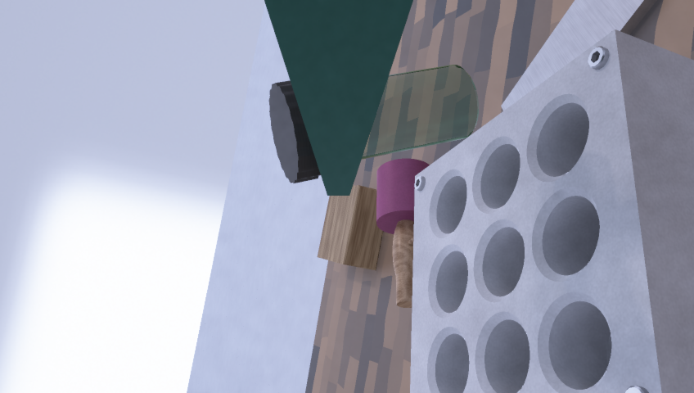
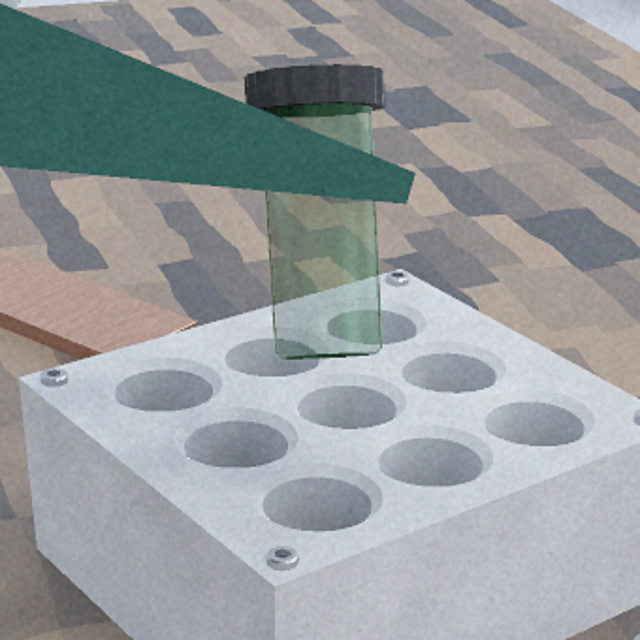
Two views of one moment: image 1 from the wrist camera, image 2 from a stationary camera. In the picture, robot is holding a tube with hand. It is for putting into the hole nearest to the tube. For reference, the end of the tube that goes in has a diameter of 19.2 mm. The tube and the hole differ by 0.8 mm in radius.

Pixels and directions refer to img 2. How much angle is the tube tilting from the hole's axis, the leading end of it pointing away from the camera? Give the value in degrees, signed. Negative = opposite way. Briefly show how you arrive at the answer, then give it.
If it were straight, the tube would be seen about 64° from end-on
It's seen about 87° from end-on
Its tail end leans 87 - 64 = 23° further from the camera, so its leading end points nearer to the camera
Answer: -23
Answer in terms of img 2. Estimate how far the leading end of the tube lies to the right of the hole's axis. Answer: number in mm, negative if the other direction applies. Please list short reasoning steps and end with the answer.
Leading end at (328, 355), hole at (317, 496)
Gap along the axis ≈ 30.2 mm
Pushed straight in, it lands at (326, 501)
Its miss has a component of 9.5 px to the right
Scale that way ≈ 5.31 px/mm
Offset = 9.5 / 5.31 = 1.8 mm
Answer: 1.8
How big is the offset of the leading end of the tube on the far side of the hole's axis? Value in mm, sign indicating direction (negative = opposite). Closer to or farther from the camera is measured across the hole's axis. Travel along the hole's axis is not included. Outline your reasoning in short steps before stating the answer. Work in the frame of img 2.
Img 2: leading end at (328, 355), hole at (317, 496)
Img 1: leading end at (460, 101), hole at (556, 138)
Let g be the gap along the axis, d the offset away from img 2's camera, and s the offset to the right in img 2
s ≈ 1.8 mm
In img 2 it looks 24.9 mm out along the axis: 0.85 g + 0.52 d = 24.9
In img 1 it looks -1.9 mm across the axis (down is positive): 1.0 d - 0.01 s = -1.9
Solving: g = 30.4 mm, d = -1.9 mm
Answer: -1.9
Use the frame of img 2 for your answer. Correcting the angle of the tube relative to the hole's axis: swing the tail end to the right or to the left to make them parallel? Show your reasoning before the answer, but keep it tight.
Leading end at (328, 355)
30 mm back along its center line: (319, 181)
If it were straight, that would be at (331, 192)
The difference has a component of 11.8 px to the left
At about 5.89 px/mm, that's 11.8 / 5.89 = 2.0 mm
Its tail end leans asin(2.0 / 30) = 4° that way, so its leading end points to the right
Answer: right
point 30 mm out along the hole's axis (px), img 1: (462, 109)
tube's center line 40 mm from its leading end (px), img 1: (314, 128)
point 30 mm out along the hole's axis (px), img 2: (318, 352)
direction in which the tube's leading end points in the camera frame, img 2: [0.05, 0.98, 0.20]
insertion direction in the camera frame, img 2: [-0.03, 0.82, 0.58]
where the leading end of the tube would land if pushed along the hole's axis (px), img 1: (554, 130)
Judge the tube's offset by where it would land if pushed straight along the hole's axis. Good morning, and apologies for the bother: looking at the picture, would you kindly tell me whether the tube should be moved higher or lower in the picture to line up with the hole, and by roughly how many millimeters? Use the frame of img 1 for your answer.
Lower, by 1.9 mm
